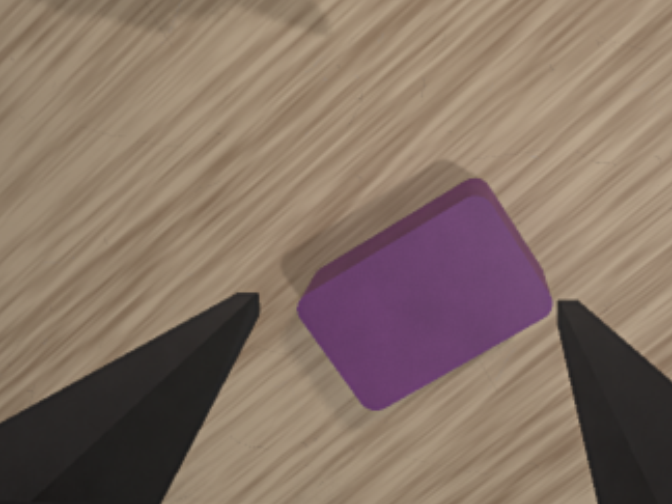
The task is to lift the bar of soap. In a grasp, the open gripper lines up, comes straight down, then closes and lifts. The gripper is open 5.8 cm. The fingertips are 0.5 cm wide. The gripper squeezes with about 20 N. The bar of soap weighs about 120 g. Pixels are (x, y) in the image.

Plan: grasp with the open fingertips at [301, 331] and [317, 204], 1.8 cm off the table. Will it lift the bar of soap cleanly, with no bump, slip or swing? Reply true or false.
false
